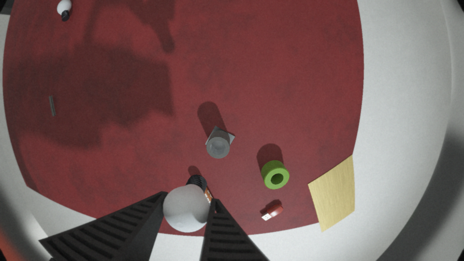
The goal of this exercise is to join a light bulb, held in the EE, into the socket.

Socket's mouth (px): (217, 147)
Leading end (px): (197, 182)
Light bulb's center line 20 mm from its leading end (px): (190, 198)
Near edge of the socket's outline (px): (220, 141)
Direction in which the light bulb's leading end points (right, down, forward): [0.02, -0.21, 0.98]
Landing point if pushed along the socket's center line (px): (208, 153)
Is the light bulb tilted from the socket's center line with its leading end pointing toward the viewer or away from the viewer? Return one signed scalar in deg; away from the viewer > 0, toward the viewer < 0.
1.9
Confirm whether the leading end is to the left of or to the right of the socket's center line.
Left
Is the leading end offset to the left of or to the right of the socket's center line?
Left
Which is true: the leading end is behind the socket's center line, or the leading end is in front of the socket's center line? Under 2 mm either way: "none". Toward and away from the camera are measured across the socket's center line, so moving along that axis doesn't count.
Behind
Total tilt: 2.3°
